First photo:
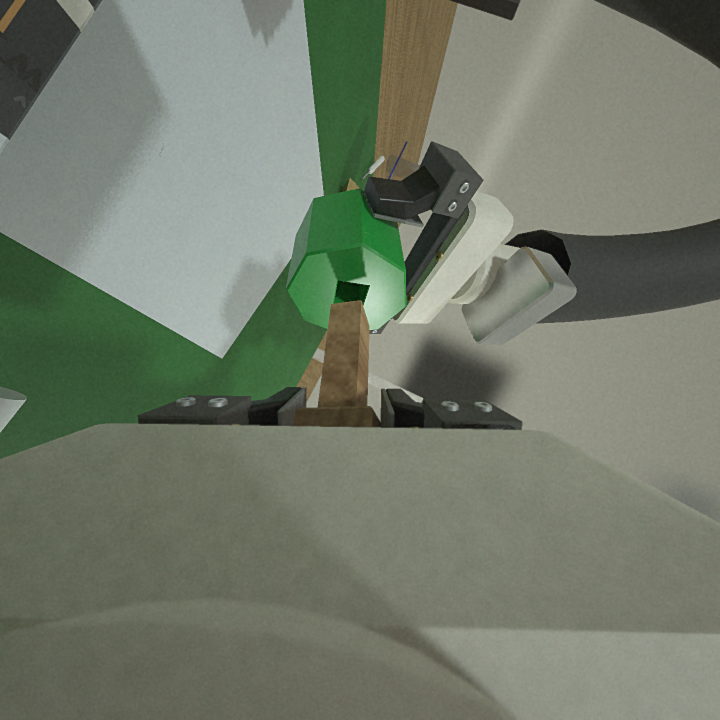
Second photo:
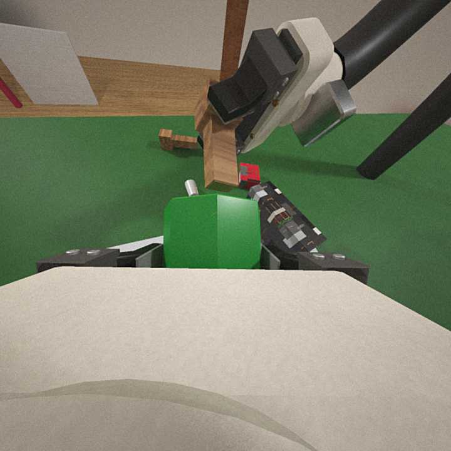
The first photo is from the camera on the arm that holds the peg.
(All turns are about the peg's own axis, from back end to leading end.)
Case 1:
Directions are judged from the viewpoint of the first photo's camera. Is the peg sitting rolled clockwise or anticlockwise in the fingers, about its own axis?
Anticlockwise

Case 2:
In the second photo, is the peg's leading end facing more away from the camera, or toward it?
Toward

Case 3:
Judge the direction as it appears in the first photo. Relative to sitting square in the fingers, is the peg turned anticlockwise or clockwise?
Anticlockwise
